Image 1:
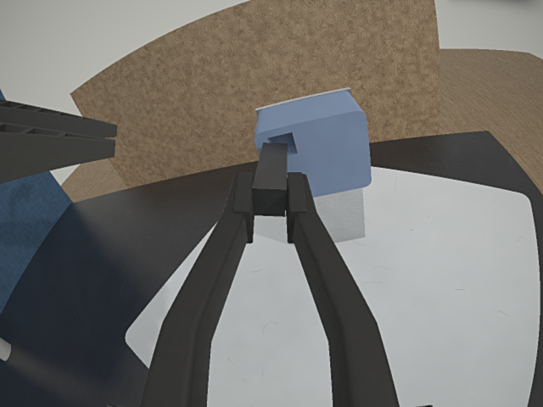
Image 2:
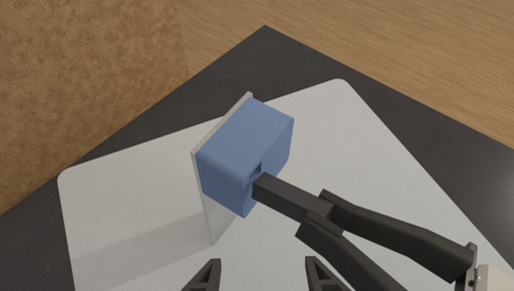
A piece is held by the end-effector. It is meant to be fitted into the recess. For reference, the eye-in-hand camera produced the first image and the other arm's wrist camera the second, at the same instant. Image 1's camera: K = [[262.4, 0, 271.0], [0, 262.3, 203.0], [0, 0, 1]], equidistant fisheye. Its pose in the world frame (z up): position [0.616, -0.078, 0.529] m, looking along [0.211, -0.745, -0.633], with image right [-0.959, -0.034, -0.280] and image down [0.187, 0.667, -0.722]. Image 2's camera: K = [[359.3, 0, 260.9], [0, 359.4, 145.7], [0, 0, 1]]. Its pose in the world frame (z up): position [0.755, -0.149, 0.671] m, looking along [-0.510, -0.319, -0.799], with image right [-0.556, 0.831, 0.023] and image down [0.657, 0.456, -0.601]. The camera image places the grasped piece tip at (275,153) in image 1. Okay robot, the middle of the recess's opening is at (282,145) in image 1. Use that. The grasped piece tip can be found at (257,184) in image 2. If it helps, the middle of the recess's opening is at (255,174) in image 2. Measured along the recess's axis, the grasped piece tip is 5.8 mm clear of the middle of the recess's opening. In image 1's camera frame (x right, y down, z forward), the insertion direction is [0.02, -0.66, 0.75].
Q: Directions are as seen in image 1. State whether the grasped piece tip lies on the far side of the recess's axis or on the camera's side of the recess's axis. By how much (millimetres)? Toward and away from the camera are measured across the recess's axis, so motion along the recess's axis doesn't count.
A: Far side, 3 mm
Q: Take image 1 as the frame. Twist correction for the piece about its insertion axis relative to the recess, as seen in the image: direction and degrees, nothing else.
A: counterclockwise 16°
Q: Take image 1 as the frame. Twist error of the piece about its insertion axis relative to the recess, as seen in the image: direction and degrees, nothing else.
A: clockwise 16°
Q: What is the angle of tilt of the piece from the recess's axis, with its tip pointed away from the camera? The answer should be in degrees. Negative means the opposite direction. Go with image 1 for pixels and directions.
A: 7
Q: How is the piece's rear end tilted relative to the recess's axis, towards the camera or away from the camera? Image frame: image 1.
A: Towards
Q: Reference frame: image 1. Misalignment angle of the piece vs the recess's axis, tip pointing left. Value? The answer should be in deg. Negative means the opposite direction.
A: -2
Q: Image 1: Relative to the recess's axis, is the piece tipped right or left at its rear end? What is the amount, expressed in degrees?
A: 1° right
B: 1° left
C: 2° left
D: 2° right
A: C
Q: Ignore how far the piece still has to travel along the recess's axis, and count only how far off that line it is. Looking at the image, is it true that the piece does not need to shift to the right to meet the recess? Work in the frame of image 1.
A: No
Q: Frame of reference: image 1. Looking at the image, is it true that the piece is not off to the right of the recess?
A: Yes
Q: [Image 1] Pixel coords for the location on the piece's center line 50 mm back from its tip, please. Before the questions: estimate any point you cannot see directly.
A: (269,196)
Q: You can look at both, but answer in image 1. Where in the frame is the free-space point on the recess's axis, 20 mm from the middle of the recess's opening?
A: (283,162)
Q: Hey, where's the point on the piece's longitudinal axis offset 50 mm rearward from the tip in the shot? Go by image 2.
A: (320,215)
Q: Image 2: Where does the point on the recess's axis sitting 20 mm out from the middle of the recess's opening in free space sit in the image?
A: (278,188)
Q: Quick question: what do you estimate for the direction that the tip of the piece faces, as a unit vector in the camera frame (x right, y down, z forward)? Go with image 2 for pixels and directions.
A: [-0.83, -0.36, 0.42]
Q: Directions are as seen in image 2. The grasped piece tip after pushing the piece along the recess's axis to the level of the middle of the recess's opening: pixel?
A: (251,180)
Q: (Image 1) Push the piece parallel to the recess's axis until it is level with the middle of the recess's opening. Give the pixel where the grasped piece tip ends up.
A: (275,149)
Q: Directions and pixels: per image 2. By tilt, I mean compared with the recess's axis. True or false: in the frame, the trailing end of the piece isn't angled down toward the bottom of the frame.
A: True
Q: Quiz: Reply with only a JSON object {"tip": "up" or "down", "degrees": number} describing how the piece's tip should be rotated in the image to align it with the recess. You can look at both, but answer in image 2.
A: {"tip": "up", "degrees": 3}
